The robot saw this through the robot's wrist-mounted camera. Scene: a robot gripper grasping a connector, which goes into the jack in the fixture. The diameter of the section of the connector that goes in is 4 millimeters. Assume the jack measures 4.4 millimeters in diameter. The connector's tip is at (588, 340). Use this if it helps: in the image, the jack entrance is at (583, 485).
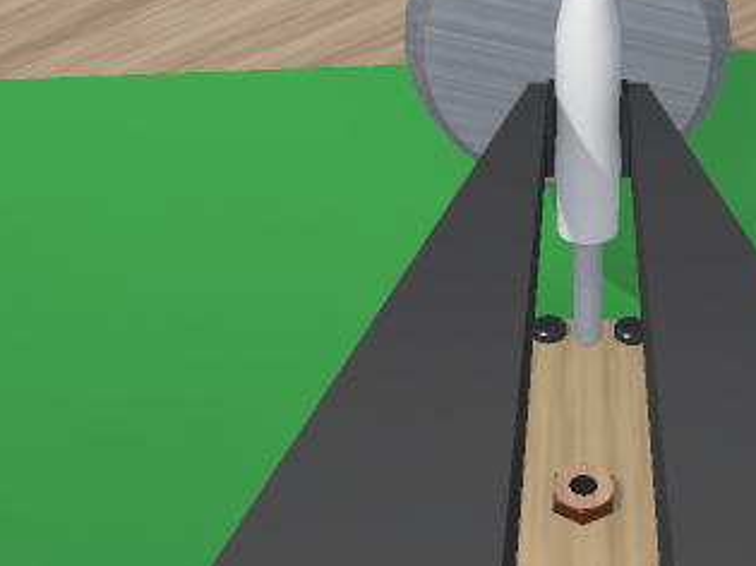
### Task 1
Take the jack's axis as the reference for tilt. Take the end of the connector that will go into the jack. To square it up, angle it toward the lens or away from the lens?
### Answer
Away from the lens

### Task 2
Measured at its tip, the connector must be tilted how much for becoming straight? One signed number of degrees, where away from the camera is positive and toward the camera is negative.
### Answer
+2.4°
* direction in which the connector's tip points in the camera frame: [0.00, 0.93, 0.37]
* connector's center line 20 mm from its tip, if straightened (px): (592, 219)
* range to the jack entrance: 18.3 cm

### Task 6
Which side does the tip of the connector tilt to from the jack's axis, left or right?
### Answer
right

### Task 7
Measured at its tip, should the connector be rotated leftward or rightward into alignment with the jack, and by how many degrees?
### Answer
Leftward, 1.6°

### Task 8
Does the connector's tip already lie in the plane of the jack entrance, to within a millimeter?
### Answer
no
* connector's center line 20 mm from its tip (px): (588, 216)
